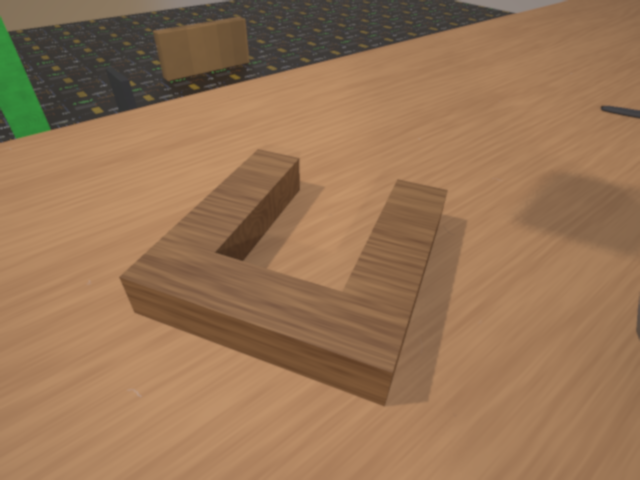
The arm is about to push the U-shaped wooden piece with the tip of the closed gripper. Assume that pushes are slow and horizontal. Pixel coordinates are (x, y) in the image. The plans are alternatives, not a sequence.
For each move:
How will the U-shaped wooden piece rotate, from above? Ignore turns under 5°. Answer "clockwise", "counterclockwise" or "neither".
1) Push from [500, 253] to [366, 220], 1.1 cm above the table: counterclockwise
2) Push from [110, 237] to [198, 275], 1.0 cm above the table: counterclockwise
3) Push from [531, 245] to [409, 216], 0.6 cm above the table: counterclockwise
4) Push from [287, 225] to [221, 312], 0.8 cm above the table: counterclockwise
